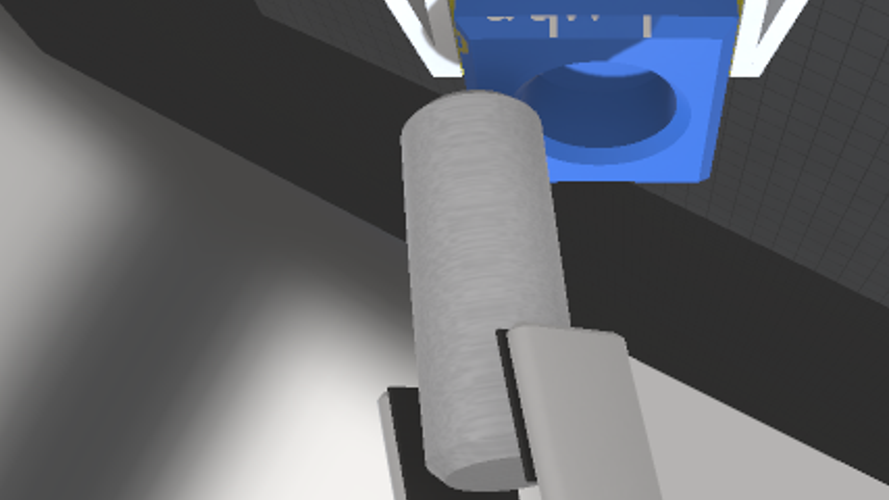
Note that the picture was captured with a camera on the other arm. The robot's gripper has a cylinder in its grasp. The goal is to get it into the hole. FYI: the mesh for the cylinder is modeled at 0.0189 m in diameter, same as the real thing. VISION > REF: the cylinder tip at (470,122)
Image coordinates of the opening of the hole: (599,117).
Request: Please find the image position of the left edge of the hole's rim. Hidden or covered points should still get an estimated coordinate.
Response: (520,114)
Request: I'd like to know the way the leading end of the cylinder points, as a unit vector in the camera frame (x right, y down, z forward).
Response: [-0.14, -0.90, 0.41]
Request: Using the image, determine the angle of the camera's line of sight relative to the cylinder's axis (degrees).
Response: 55.6°
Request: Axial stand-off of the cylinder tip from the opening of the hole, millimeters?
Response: 3.4 mm
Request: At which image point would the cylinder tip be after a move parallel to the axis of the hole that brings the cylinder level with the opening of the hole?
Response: (471,101)
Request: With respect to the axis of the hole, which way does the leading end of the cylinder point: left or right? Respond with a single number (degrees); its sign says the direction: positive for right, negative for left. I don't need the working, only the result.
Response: -8.3
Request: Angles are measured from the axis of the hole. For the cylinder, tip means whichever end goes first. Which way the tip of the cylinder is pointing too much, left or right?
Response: It points too much to the left.
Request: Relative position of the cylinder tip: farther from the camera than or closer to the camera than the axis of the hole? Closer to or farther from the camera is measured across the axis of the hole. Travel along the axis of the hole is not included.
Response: closer
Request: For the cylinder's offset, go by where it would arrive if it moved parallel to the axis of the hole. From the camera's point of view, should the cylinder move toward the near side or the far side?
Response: Toward the far side.
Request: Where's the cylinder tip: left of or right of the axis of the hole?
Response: left
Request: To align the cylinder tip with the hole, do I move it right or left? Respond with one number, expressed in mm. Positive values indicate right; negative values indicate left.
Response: 17.5
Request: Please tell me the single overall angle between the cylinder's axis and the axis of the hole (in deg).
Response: 8.3°
